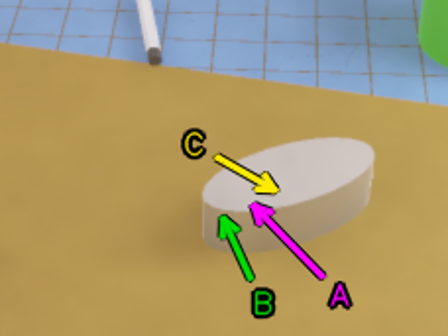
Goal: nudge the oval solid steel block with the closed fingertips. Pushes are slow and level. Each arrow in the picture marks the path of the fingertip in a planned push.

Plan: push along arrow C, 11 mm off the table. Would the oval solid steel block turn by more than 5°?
No
